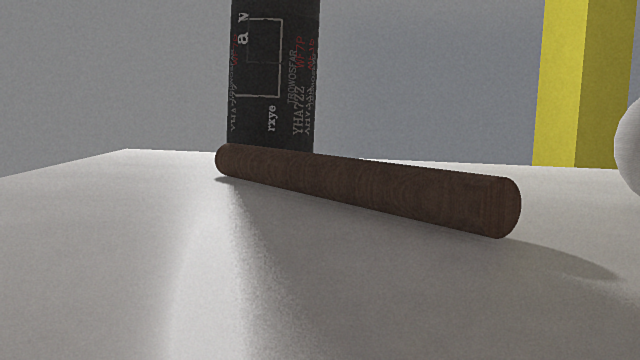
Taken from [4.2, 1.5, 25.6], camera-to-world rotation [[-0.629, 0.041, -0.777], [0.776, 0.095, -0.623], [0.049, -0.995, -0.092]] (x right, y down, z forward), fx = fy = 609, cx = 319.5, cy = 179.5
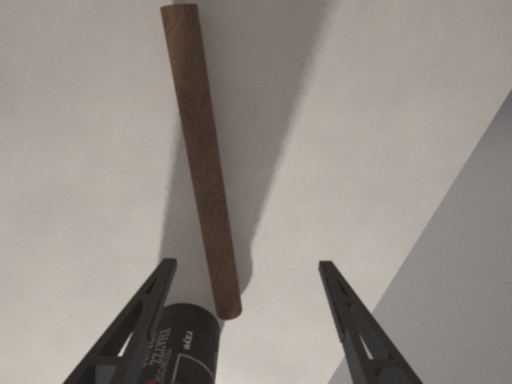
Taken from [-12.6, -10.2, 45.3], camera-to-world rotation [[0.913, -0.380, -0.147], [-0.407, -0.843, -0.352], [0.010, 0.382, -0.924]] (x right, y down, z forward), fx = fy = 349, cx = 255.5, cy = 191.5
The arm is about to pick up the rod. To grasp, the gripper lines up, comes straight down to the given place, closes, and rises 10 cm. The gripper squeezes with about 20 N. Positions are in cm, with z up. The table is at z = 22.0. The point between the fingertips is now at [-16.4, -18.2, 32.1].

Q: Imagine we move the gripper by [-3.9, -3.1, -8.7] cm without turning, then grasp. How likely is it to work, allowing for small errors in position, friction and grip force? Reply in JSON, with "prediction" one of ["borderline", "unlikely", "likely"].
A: {"prediction": "borderline"}
